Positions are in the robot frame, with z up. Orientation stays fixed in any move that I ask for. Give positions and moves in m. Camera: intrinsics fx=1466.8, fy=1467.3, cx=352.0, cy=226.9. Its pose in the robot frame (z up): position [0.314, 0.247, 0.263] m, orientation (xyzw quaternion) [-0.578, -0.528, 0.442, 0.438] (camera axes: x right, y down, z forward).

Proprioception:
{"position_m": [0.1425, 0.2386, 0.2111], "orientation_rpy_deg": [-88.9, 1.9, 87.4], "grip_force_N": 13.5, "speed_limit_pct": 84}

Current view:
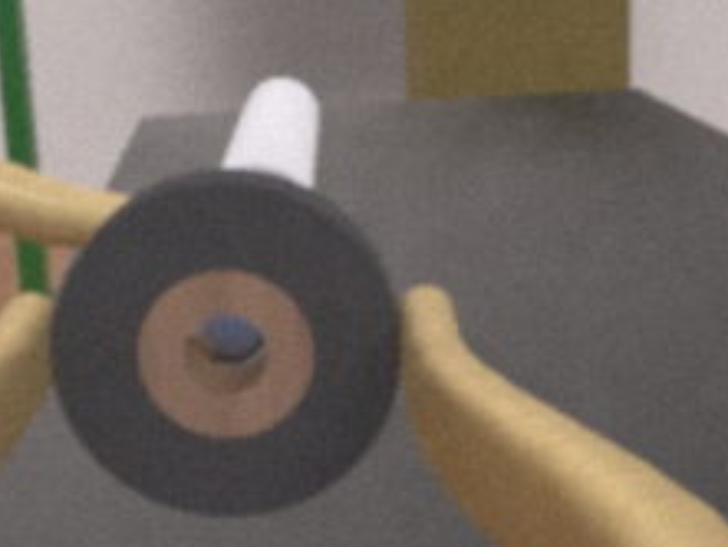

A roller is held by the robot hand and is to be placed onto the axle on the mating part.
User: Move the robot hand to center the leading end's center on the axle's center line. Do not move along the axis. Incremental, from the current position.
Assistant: [0.0000, 0.0000, 0.0000]
